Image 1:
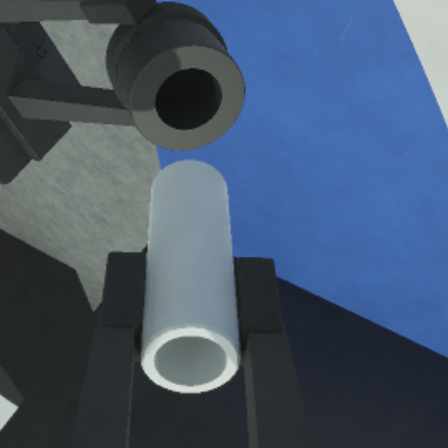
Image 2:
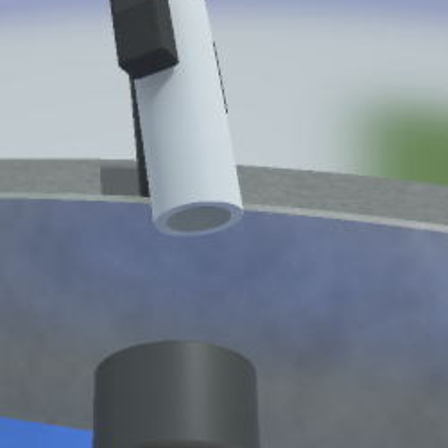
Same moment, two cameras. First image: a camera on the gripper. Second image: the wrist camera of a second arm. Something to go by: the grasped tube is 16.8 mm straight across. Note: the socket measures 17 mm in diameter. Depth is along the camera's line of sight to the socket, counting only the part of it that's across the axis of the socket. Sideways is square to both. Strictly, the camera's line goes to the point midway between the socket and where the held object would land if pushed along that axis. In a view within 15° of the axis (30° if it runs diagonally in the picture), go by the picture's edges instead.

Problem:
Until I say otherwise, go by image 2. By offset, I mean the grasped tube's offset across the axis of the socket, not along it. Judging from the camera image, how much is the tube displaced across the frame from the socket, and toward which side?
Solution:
5.1 mm toward the right
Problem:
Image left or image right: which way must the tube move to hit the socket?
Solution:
Image left
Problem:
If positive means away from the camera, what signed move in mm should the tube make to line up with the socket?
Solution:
+9.8 mm
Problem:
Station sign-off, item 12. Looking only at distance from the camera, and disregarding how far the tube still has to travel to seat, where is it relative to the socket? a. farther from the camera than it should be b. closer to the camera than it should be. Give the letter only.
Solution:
b
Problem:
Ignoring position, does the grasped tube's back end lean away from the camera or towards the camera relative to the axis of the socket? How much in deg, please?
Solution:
towards, 13°
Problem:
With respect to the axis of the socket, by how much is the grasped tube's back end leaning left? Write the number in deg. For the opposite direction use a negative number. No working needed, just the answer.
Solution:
+6
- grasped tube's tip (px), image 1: (189, 192)
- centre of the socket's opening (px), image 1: (188, 99)
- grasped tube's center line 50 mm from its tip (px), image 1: (190, 356)
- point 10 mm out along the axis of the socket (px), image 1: (199, 118)
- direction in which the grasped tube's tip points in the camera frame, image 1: [0.04, -0.61, 0.79]
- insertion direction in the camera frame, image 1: [-0.21, -0.60, 0.77]
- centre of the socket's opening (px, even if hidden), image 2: (175, 375)
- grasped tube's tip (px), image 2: (198, 219)
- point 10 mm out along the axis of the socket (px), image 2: (174, 327)
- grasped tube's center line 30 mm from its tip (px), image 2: (177, 84)
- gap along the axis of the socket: 27.6 mm
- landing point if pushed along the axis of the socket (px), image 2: (203, 351)
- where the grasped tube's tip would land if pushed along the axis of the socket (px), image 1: (161, 132)
